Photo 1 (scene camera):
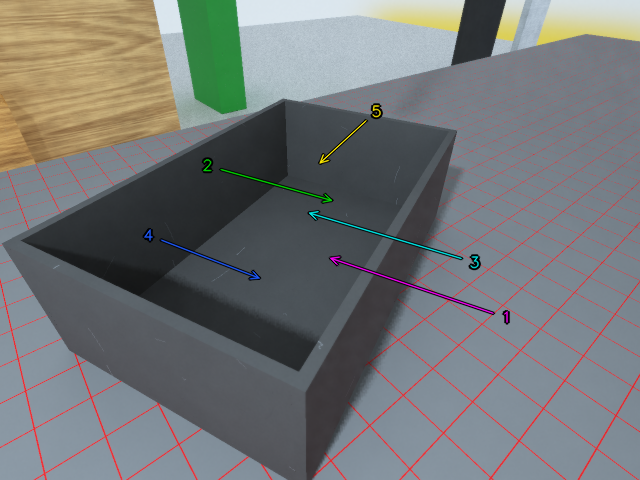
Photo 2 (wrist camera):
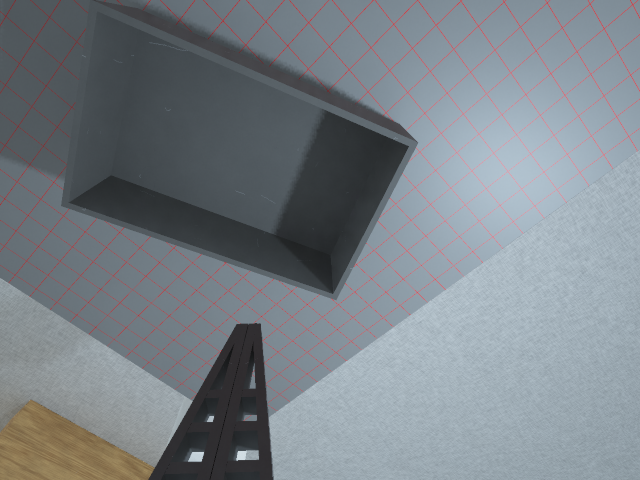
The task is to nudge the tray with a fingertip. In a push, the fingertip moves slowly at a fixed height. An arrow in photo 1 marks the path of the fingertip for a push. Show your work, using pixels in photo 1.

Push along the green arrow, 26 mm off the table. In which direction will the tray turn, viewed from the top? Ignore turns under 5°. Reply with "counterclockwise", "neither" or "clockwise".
Center of mass: [291, 237]
Path: [220, 169] to [331, 200]
Looking along the push, its line passes 38 mm left of the center of mass.
Pushing on the left turns it clockwise.
Answer: clockwise
